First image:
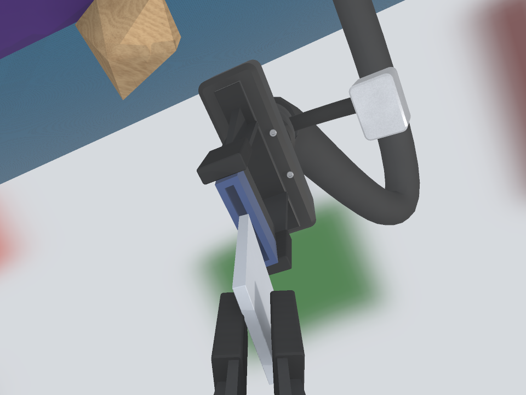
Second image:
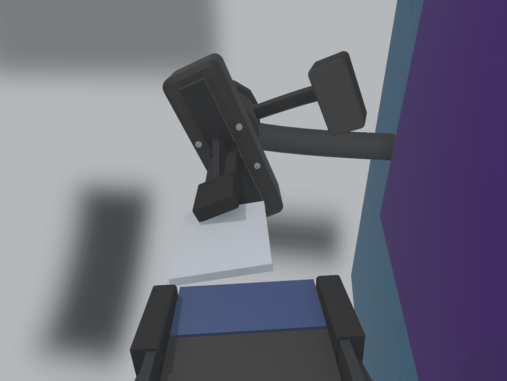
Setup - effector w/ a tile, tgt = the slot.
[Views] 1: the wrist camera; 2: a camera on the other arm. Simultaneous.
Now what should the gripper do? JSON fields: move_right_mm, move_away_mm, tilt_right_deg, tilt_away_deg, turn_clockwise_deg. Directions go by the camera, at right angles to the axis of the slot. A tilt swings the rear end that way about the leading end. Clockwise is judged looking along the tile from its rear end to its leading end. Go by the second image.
{"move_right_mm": 11.0, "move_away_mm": -0.6, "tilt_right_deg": 0, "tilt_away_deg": 0, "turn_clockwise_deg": -7}
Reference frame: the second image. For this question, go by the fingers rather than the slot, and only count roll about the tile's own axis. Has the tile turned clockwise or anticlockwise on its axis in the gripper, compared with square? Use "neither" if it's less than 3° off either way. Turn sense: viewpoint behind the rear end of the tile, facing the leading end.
anticlockwise
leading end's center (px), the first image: (257, 255)
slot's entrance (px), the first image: (248, 225)
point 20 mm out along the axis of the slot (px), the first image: (247, 246)
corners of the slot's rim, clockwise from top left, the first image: (224, 188), (233, 184), (269, 259), (261, 262)
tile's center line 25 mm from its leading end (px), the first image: (257, 288)
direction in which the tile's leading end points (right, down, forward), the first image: [-0.02, -0.39, 0.92]
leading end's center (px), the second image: (220, 275)
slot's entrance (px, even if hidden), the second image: (247, 294)
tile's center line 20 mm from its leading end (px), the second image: (222, 245)
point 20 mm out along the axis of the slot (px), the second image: (246, 260)
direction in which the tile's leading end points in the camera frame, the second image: [0.04, 0.47, -0.88]
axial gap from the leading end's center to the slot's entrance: 11.1 mm
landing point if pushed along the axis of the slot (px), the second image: (219, 295)
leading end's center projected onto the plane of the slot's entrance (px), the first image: (257, 243)
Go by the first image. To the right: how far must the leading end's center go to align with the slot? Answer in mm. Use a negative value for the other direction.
-4.8
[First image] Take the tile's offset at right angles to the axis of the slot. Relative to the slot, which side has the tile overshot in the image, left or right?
Right
